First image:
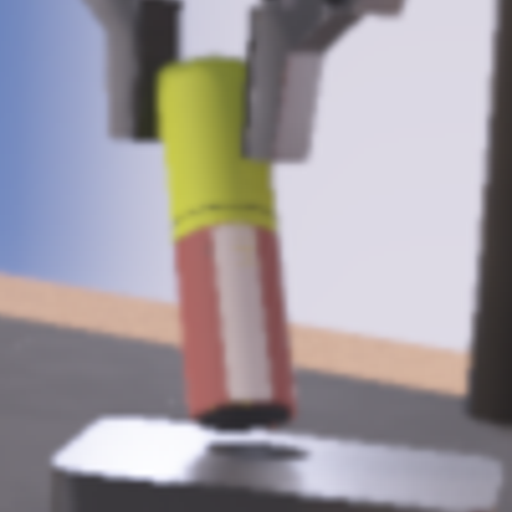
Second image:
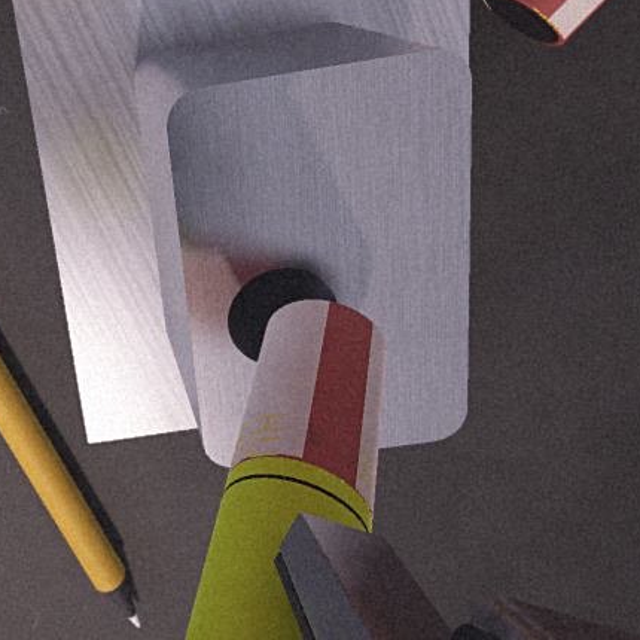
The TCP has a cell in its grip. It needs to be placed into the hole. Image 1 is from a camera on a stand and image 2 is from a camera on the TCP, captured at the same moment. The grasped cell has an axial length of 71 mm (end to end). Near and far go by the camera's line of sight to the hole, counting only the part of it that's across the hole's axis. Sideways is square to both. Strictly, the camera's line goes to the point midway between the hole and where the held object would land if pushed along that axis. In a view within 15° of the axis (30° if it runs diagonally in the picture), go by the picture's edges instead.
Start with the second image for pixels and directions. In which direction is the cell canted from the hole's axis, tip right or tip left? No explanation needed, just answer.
right
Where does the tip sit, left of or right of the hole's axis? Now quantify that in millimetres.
right, 4 mm
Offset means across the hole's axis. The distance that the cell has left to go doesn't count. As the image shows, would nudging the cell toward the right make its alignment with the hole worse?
Yes
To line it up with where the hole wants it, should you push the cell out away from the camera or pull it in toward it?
Pull in
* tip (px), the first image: (244, 418)
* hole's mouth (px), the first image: (256, 450)
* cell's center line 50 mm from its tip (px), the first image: (219, 174)
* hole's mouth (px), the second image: (282, 317)
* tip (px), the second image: (324, 341)
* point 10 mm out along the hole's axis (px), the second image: (299, 344)
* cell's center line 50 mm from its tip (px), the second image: (280, 595)
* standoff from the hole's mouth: 7 mm
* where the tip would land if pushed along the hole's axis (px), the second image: (311, 323)
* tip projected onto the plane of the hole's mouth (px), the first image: (242, 454)
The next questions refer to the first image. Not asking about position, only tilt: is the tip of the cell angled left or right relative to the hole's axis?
right
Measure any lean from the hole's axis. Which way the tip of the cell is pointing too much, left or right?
It points too much to the right.
